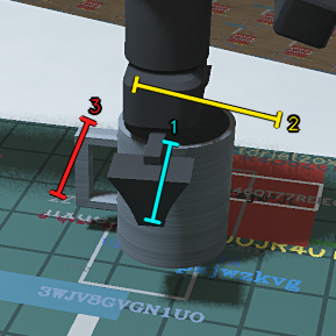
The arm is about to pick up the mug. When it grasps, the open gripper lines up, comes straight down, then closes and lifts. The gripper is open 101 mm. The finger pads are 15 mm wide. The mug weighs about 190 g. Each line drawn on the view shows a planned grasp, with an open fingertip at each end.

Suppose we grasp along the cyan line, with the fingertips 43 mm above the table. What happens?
It's held firmly, and lifts cleanly.
